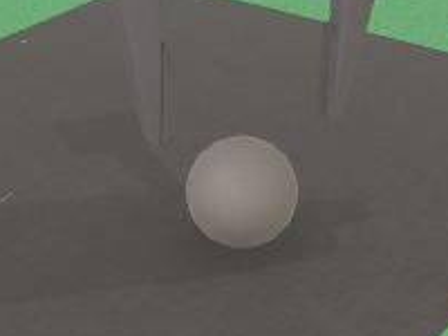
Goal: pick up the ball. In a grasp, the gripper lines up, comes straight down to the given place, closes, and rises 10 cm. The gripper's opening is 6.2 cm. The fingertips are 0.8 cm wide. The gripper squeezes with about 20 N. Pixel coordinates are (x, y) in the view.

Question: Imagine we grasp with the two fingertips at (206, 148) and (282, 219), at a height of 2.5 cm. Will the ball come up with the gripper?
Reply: Yes
